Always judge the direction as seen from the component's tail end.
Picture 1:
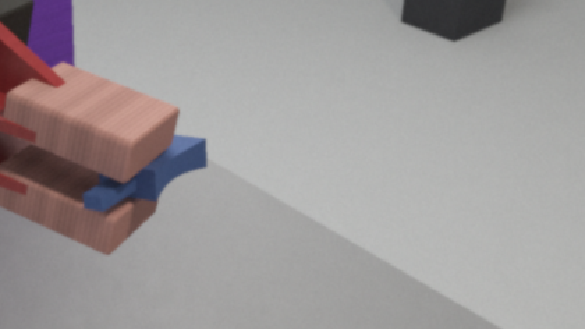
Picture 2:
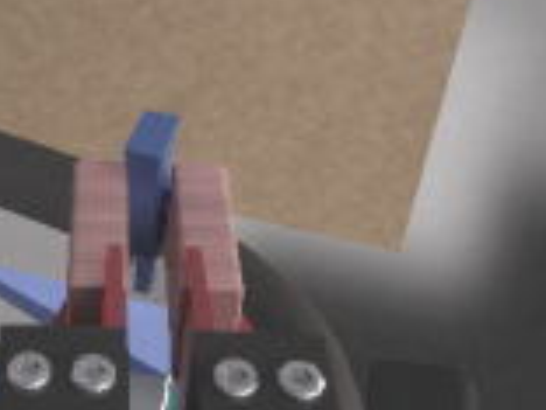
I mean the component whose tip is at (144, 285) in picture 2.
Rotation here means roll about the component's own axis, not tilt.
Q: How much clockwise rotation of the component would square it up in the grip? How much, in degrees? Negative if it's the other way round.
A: -17
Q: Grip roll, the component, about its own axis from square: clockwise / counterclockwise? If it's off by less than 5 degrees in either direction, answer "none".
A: Clockwise
